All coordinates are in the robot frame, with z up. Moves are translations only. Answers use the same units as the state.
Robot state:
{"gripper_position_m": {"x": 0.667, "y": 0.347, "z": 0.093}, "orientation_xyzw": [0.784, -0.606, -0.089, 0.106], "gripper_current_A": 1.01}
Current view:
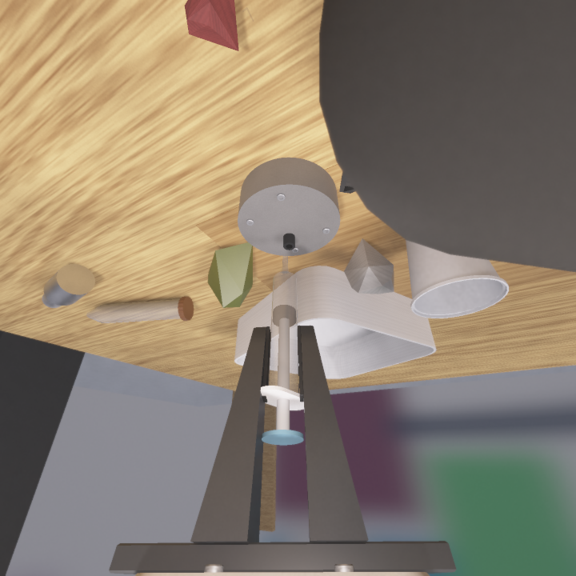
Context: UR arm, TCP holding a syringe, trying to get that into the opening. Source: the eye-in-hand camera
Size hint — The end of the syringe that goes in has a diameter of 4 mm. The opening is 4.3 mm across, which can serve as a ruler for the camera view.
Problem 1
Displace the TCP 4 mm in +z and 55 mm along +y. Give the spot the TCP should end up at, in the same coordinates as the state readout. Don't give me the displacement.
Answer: {"x": 0.667, "y": 0.402, "z": 0.097}
